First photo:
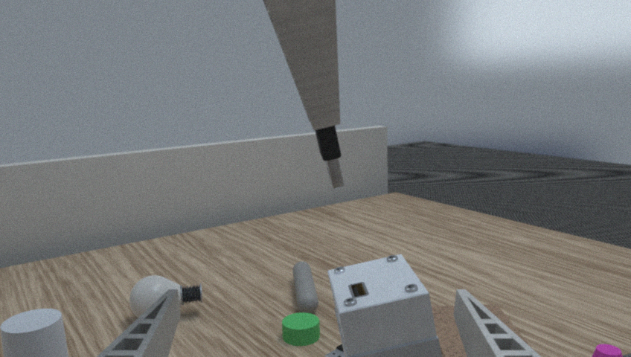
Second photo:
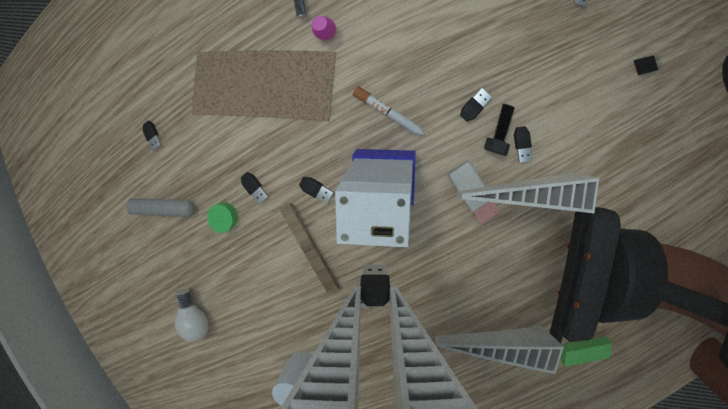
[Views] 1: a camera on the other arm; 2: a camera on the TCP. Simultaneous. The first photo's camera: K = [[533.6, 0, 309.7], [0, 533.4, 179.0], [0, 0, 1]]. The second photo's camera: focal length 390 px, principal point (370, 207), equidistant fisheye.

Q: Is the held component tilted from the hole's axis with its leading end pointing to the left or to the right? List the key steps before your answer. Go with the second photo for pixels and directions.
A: Leading end at (374, 267)
30 mm back along its center line: (375, 301)
If it were straight, that would be at (368, 300)
The difference has a component of 7.6 px to the right
At about 2.2 px/mm, that's 7.6 / 2.2 = 3.5 mm
Its rear end leans asin(3.5 / 30) = 7° that way, so its leading end points to the left
=> Left

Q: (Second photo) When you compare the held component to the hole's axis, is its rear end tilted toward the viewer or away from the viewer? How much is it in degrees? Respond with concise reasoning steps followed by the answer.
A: If it were straight, the held component would be seen about 30° from end-on
It's seen about 31° from end-on
Its rear end leans 31 - 30 = 1° away from the viewer, so its leading end points toward the viewer
=> 1° away

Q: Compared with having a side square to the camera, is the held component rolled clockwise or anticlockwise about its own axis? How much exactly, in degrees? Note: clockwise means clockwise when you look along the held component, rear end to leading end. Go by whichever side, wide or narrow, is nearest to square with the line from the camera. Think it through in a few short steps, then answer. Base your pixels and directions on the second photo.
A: Across its leading end, its midline runs from (363, 267) to (386, 267)
Square to the camera, that would run from (363, 268) to (386, 267)
So it's rolled about 1° clockwise
=> 1° clockwise
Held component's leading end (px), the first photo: (336, 183)
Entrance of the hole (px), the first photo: (358, 289)
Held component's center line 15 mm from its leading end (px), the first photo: (329, 148)
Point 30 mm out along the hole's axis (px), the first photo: (344, 222)
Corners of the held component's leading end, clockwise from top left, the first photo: (329, 180), (340, 177), (344, 186), (333, 189)
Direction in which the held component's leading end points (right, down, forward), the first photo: [0.22, 0.93, 0.31]
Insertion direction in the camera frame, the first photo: [0.21, 0.96, 0.20]
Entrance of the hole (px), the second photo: (382, 231)
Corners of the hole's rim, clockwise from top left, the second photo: (372, 227), (392, 228), (392, 235), (372, 234)
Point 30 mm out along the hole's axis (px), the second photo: (377, 253)
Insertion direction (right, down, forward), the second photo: [0.11, -0.35, 0.93]
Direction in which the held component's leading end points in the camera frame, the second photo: [0.00, -0.38, 0.93]
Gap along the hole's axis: 46.6 mm
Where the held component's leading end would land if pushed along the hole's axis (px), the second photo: (382, 231)
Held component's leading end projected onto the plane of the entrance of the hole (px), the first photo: (358, 289)
